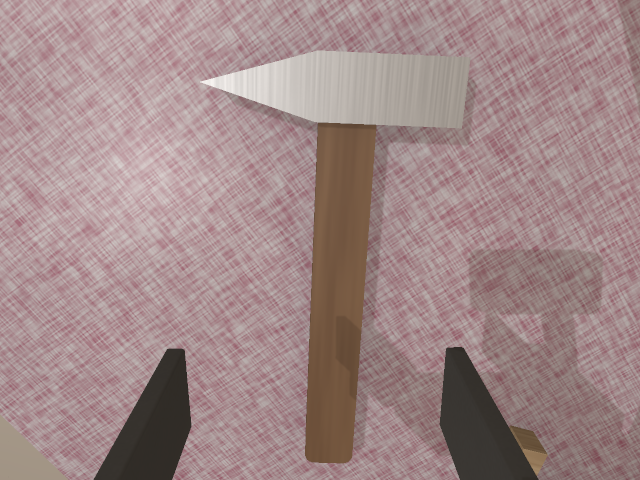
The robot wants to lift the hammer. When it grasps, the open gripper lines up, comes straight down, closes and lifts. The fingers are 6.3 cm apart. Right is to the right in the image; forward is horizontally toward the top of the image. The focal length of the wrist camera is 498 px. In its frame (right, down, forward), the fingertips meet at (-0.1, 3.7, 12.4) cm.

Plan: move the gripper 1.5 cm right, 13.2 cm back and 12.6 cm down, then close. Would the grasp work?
No.
